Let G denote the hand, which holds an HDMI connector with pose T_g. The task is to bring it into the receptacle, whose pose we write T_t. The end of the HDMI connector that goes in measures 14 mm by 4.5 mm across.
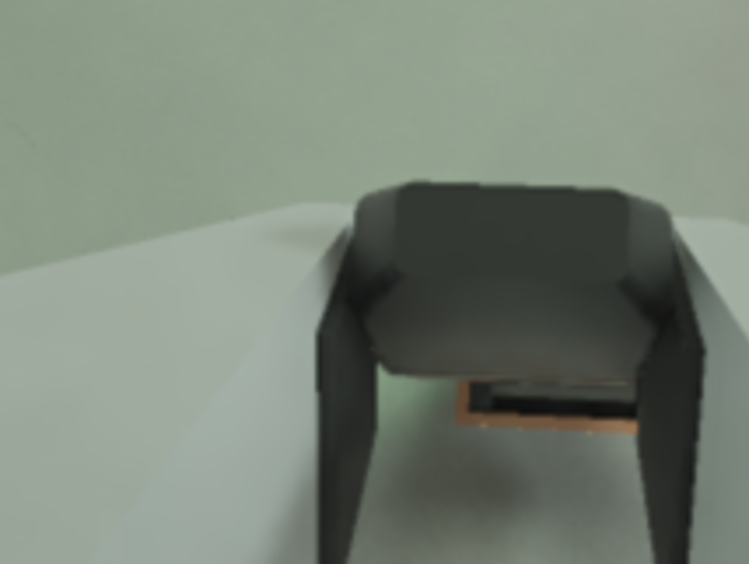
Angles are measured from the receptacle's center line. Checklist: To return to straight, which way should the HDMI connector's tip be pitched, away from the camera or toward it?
The tip should be pitched 9° toward the camera.

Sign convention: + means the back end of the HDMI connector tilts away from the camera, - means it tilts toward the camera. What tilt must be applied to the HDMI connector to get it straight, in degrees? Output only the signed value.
+9

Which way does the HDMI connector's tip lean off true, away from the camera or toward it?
Away

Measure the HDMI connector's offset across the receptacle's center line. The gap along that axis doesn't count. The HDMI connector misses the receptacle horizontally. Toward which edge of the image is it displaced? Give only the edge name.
left
